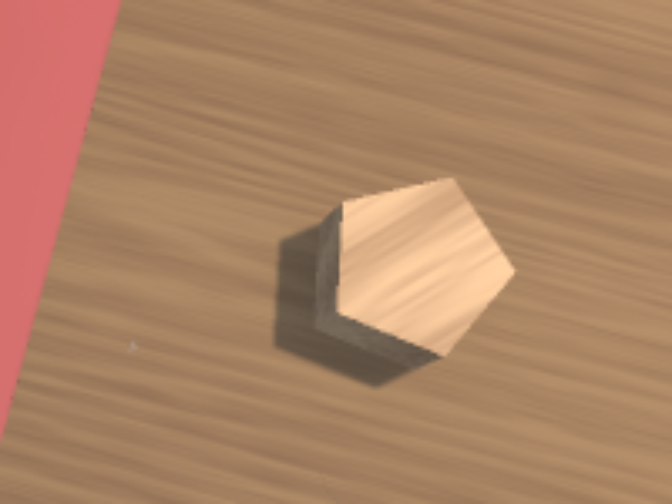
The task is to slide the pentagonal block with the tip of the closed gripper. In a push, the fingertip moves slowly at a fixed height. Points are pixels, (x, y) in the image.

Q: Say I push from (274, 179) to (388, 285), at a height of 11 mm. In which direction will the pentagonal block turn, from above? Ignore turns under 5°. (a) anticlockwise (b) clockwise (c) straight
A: a
